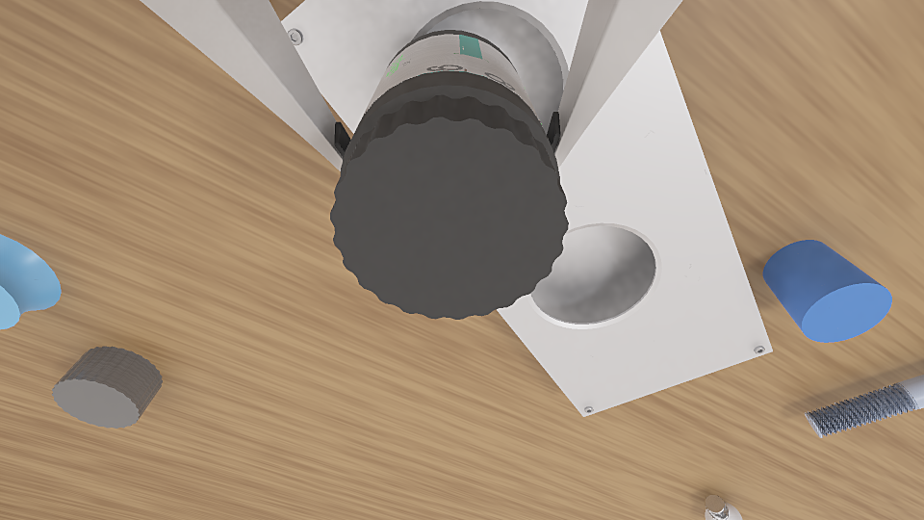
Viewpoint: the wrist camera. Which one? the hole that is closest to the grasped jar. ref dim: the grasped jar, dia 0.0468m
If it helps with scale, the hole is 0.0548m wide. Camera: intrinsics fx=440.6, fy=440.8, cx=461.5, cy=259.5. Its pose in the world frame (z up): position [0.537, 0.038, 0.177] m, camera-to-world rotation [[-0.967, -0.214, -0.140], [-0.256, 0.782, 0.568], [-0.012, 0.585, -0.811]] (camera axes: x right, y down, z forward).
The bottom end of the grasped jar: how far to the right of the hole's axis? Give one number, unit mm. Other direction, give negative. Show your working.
Leading end at (451, 108), hole at (482, 101)
Gap along the axis ≈ 6.7 mm
Pushed straight in, it lands at (452, 102)
Its miss has a component of 30.4 px left
Scale that way ≈ 2.97 px/mm
Offset = 30.4 / 2.97 = 10.2 mm
So: -10.2
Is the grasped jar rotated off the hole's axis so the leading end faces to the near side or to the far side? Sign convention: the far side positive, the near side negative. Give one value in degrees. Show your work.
Leading end at (451, 108)
50 mm back along its center line: (450, 176)
If it were straight, that would be at (444, 174)
The difference has a component of 2.1 px to the far side
At about 3.96 px/mm, that's 2.1 / 3.96 = 0.5 mm
Its back end leans asin(0.5 / 50) = 1° that way, so its leading end points to the near side
So: -1
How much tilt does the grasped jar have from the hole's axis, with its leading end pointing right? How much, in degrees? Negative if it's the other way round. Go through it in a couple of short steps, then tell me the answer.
Leading end at (451, 108)
50 mm back along its center line: (450, 176)
If it were straight, that would be at (444, 174)
The difference has a component of 6.0 px right
At about 4.29 px/mm, that's 6.0 / 4.29 = 1.4 mm
Its back end leans asin(1.4 / 50) = 2° that way, so its leading end points left
So: -2
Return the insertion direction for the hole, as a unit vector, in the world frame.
[0.00, 0.00, -1.00]
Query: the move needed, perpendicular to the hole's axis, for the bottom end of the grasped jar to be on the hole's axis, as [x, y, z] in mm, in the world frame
[-9.8, -2.9, 0.0]
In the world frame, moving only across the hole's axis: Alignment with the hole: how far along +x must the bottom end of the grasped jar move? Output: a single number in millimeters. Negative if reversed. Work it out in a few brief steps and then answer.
Move right ≈ 10.2 mm, along [-0.97, -0.26, 0.00]
Move to the far side ≈ -0.3 mm, along [-0.26, 0.97, 0.00]
x: 10.2 × -0.97 + -0.3 × -0.26 = -9.8 mm
So: -9.8
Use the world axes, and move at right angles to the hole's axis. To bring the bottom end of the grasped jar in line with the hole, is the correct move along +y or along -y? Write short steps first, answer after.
Move right ≈ 10.2 mm, along [-0.97, -0.26, 0.00]
Move to the far side ≈ -0.3 mm, along [-0.26, 0.97, 0.00]
y: 10.2 × -0.26 + -0.3 × 0.97 = -2.9 mm
So: -y
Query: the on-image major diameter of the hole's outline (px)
168
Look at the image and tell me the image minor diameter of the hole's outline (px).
162
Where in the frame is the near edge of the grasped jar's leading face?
(450, 36)
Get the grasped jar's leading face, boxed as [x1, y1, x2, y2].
[385, 36, 516, 169]
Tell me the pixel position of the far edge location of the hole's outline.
(480, 176)
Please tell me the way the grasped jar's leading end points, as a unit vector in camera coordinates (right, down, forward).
[-0.02, -0.59, 0.80]
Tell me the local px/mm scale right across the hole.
3.0
